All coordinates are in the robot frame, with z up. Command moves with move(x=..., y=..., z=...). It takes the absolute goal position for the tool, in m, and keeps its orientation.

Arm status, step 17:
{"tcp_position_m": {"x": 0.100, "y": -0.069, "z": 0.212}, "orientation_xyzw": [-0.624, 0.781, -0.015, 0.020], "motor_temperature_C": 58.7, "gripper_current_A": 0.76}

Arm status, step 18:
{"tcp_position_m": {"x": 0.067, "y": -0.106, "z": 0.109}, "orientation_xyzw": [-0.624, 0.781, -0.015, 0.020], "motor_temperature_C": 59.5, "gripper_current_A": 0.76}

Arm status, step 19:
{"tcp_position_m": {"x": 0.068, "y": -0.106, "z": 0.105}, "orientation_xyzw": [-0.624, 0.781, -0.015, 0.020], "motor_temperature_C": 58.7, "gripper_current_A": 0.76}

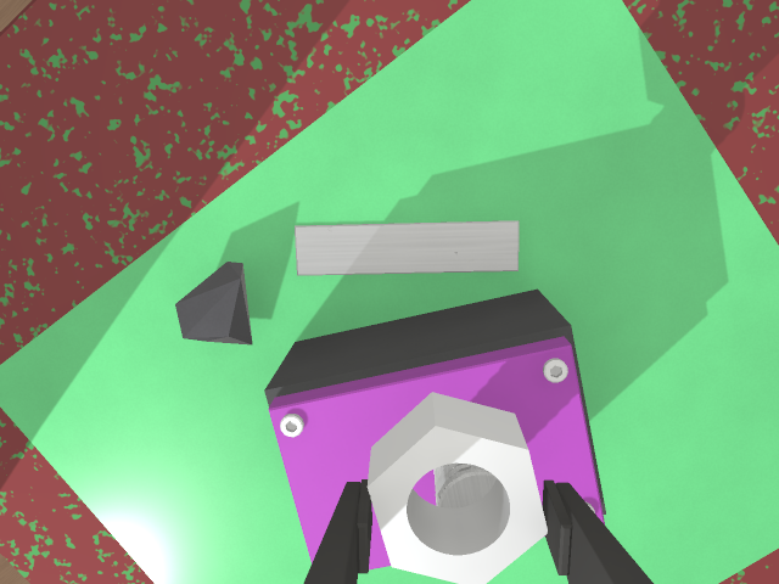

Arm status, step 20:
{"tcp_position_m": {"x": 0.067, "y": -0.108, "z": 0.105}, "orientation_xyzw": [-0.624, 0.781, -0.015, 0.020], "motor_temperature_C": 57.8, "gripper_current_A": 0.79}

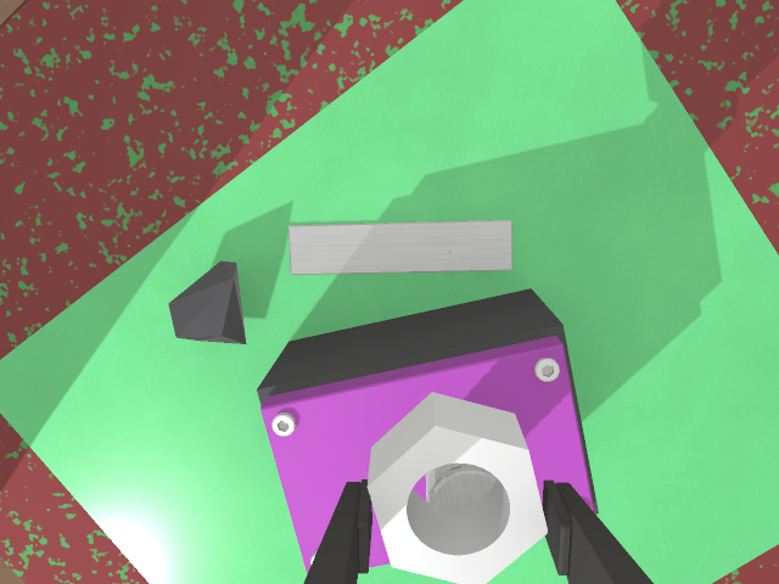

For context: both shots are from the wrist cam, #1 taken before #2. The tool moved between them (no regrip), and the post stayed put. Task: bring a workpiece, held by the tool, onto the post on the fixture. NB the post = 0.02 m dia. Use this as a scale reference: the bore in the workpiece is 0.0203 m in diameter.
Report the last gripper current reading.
0.79 A
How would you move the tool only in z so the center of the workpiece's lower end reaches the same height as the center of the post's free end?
move(x=0.067, y=-0.108, z=0.103)
